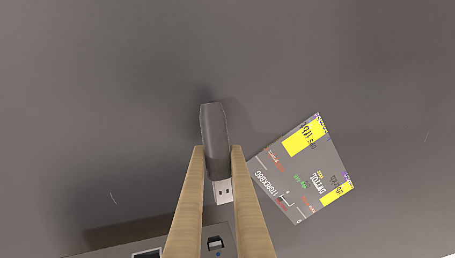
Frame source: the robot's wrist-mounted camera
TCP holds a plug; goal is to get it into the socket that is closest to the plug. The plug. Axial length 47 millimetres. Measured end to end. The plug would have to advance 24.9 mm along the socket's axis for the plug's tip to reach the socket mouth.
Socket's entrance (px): (215, 242)
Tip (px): (223, 200)
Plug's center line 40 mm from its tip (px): (212, 119)
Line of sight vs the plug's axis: 66°
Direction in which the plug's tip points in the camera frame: [0.12, 0.98, 0.14]
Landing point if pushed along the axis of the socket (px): (223, 232)
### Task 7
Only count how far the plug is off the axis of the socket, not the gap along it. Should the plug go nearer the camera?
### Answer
Yes
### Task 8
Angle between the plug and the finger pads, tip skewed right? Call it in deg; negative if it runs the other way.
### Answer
+7
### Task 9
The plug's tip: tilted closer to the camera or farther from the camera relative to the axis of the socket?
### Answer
Closer
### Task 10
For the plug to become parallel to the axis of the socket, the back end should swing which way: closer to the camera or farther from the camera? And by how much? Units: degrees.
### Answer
Closer, 24°
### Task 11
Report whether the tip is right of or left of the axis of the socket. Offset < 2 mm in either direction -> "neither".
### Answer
Right
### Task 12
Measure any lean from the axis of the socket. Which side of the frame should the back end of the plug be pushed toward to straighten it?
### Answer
Right
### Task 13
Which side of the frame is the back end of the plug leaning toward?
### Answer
Left
